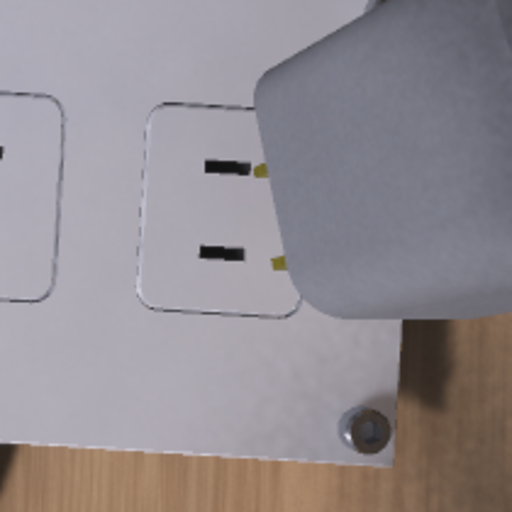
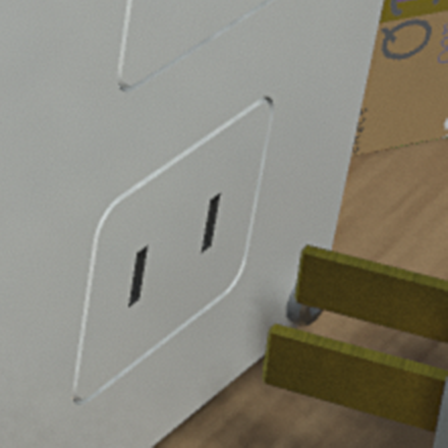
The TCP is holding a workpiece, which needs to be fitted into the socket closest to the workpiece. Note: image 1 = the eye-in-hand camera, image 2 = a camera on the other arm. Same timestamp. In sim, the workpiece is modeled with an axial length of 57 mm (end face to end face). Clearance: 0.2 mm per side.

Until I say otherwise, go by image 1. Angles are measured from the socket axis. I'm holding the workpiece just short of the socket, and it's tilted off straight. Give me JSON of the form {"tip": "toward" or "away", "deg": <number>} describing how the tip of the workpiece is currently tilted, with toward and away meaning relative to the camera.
{"tip": "away", "deg": 4}

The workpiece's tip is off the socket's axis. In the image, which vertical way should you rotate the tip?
Up

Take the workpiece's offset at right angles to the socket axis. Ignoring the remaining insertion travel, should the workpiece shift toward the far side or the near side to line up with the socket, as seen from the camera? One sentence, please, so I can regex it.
It should shift toward the near side.

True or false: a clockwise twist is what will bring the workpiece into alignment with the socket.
True

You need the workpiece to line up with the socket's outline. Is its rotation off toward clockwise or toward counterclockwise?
It's off toward counterclockwise.
